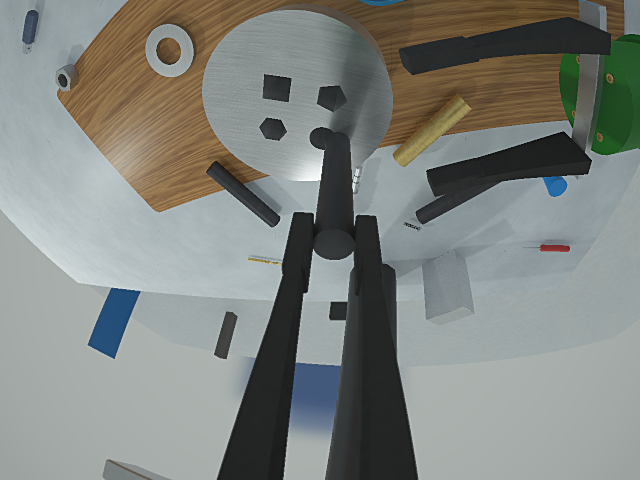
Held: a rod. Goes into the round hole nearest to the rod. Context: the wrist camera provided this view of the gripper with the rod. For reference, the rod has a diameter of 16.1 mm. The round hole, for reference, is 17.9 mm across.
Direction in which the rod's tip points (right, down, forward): [0.07, -0.68, 0.73]
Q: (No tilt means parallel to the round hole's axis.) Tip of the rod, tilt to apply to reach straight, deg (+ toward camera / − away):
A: 10°
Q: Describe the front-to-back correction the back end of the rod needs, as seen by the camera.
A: Leaning away from the camera
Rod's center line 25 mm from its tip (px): (337, 160)
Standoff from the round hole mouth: 3.1 mm
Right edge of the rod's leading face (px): (349, 145)
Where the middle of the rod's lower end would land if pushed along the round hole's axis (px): (338, 140)
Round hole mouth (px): (322, 138)
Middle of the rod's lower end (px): (337, 143)
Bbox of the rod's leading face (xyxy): [325, 132, 350, 154]
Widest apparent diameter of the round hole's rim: 27 px
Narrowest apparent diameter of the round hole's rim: 22 px
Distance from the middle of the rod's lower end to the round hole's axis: 10.3 mm
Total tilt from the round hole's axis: 10 degrees
